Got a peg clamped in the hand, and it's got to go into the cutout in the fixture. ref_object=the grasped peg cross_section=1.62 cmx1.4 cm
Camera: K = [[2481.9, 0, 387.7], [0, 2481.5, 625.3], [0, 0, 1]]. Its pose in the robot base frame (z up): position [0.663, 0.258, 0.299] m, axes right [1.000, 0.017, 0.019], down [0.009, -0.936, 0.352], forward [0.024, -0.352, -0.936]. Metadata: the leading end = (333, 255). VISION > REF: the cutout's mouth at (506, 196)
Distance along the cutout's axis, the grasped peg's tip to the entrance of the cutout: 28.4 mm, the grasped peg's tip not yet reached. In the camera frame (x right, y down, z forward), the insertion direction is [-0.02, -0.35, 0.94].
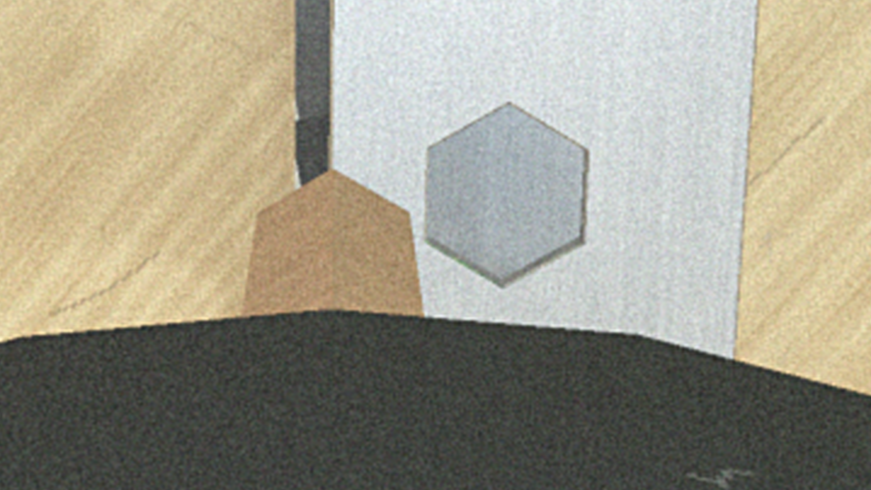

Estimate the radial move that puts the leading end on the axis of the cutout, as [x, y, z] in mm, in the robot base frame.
[17.7, 0.3, 0.0]
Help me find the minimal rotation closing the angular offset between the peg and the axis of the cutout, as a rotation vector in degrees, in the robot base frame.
[0, 0, 0]
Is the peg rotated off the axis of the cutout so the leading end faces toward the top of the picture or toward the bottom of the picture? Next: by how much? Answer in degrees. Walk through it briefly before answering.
Leading end at (333, 255)
20 mm back along its center line: (333, 306)
If it were straight, that would be at (333, 306)
The difference has a component of 0.0 px toward the bottom of the picture
At about 11.58 px/mm, that's 0.0 / 11.58 = 0.0 mm
Its tail end leans asin(0.0 / 20) = 0° that way
Answer: 0°
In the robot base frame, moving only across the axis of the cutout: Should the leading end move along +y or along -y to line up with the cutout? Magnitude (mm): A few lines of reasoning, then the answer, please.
Move right ≈ 17.7 mm, along [1.00, 0.02, 0.00]
Move toward the bottom of the picture ≈ 0.0 mm, along [0.02, -1.00, 0.00]
y: 17.7 × 0.02 + 0.0 × -1.0 = 0.4 mm
Answer: 0.4 mm +y
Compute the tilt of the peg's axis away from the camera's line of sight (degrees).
12
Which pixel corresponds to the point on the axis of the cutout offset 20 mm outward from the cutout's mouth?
(519, 236)
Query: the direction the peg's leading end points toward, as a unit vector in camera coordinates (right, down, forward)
[-0.02, -0.35, 0.94]
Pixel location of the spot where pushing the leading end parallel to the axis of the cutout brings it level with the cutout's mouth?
(334, 197)
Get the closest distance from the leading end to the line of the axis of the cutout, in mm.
17.7
